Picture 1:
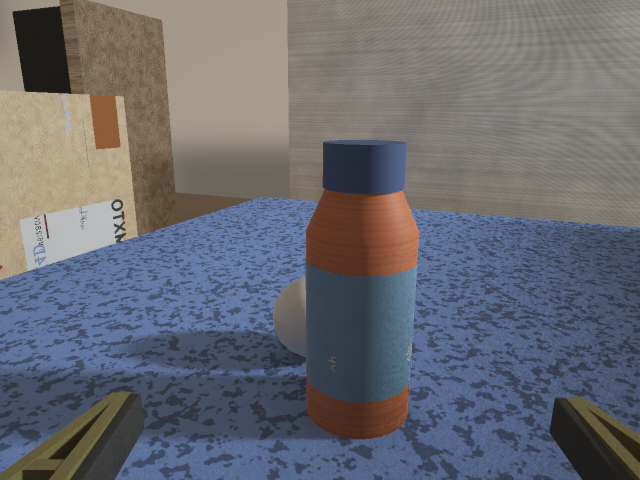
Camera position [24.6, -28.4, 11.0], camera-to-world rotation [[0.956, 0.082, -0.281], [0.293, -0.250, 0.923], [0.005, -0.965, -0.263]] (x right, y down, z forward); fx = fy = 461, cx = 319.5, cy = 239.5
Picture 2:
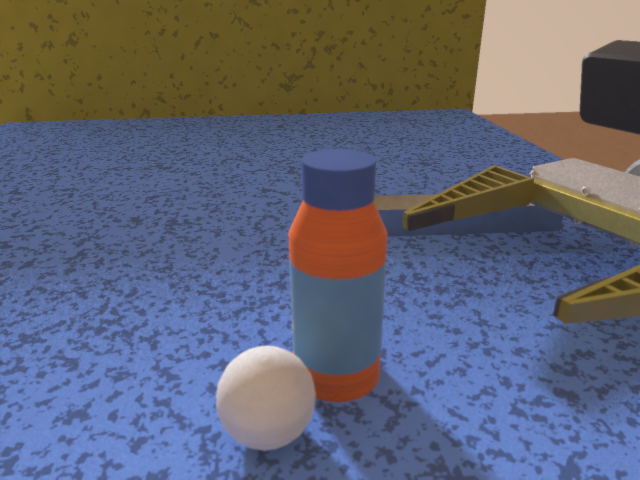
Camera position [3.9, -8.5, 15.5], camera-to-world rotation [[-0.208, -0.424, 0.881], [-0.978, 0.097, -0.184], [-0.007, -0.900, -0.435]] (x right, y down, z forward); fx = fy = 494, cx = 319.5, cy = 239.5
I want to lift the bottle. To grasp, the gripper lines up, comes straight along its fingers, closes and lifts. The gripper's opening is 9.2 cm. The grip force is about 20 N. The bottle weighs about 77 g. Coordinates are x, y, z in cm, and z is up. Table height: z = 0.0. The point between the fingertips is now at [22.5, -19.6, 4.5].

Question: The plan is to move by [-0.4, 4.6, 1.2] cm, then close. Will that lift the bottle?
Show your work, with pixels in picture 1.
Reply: Open fingertips: [222, 288] and [516, 291]
Their height above the table: 5.7 cm
Way in: clear.
Between the pads: nothing. They close 0.3 cm short of it.
Answer: No.

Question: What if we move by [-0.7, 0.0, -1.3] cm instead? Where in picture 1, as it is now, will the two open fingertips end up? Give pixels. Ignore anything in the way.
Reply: [124, 453] and [511, 458]

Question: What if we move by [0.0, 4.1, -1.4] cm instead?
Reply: [231, 372] and [522, 375]

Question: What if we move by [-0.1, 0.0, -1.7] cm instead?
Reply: [147, 471] and [537, 476]

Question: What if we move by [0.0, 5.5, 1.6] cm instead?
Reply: [247, 268] and [528, 271]
